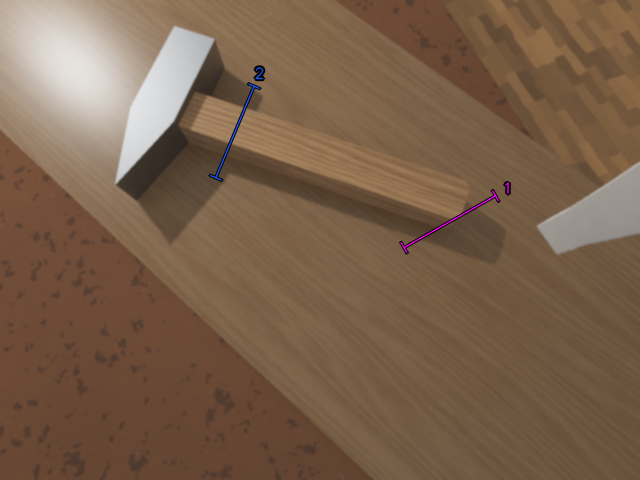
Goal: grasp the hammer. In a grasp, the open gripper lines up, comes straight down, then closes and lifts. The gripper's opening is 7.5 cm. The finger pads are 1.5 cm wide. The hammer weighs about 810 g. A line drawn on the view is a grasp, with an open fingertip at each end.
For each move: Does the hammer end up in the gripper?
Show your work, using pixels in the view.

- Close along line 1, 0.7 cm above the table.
Open fingertips: (404, 247) and (495, 195)
Way in: clear.
The fingers overlap it by 1.6 cm from their tips.
They meet a corner or a slope.
That's too steep for friction to hold.
Answer: No.
